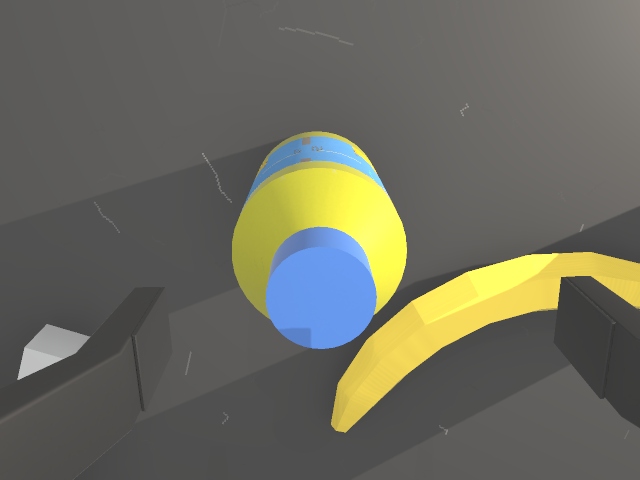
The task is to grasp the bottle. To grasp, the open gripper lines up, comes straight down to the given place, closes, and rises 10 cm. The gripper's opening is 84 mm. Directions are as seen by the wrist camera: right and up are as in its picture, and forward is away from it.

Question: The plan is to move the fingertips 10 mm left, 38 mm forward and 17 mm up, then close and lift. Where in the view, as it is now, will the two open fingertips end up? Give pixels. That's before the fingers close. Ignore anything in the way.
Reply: (169, 240) and (467, 233)

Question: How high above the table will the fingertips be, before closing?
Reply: 91 mm

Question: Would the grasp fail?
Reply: No.

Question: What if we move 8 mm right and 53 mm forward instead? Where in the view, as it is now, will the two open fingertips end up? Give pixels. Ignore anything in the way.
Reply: (240, 296) and (513, 289)

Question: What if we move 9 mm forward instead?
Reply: (178, 315) and (541, 305)

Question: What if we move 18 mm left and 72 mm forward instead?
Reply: (170, 291) and (417, 284)
